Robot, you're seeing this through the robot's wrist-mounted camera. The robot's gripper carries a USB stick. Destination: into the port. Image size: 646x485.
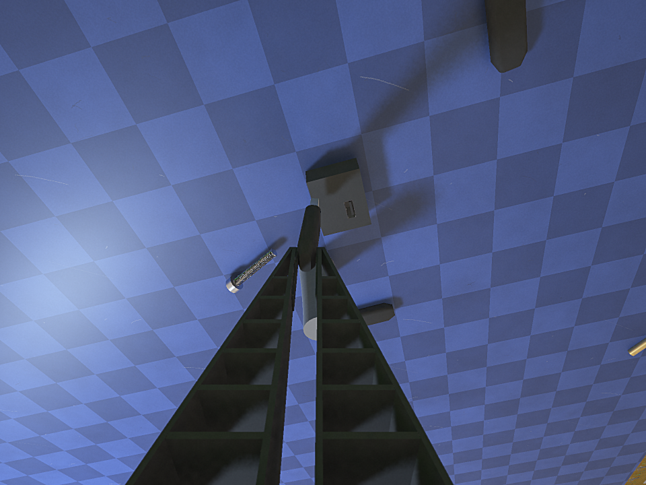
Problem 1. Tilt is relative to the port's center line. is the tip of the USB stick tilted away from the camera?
yes
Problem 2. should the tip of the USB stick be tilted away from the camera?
no
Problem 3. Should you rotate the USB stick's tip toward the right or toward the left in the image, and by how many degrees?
Toward the left, 7°
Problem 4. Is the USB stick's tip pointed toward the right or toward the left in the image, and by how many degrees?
Toward the right, 7°
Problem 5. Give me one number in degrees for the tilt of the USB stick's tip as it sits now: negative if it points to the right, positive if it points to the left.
-7°
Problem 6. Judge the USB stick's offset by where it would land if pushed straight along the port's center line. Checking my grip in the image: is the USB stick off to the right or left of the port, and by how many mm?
Left, 20 mm
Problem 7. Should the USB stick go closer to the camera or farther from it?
Farther
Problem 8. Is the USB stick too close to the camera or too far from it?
Too close
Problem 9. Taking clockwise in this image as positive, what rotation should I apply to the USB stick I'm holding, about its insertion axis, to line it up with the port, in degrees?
-15°
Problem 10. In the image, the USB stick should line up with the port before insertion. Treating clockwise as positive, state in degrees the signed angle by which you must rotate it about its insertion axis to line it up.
-15°
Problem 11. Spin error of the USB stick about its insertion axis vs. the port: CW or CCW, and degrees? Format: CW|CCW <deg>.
CW 15
